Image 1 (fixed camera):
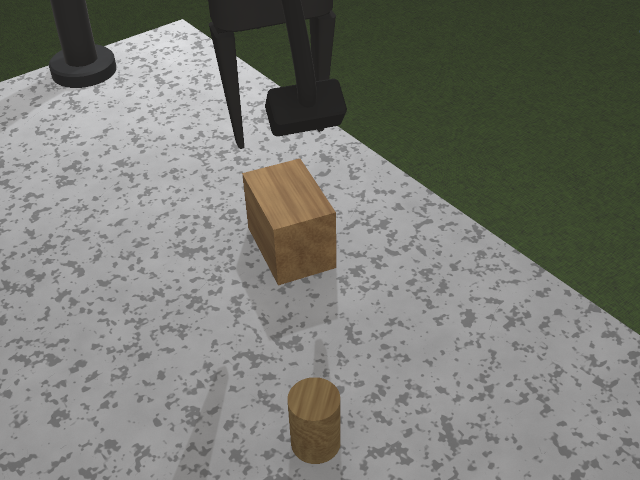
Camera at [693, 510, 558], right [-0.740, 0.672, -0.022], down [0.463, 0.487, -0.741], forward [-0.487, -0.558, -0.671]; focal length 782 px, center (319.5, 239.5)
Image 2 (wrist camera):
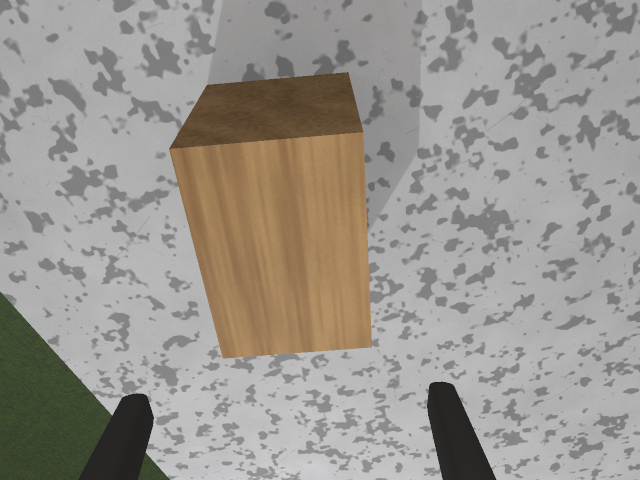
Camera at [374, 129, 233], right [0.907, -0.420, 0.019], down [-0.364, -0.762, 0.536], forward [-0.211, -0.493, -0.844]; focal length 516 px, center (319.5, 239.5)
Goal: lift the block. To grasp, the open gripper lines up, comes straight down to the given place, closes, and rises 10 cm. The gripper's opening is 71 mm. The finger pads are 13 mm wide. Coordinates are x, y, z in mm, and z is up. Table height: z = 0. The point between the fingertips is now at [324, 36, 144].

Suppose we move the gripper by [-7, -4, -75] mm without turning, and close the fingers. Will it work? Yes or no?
Yes

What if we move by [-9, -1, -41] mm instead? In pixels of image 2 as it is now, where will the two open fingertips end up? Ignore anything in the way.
[162, 314] and [378, 306]

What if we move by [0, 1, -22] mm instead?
[168, 345] and [412, 335]

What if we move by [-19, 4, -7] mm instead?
[89, 397] and [351, 386]

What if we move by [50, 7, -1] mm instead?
[314, 319] and [621, 307]
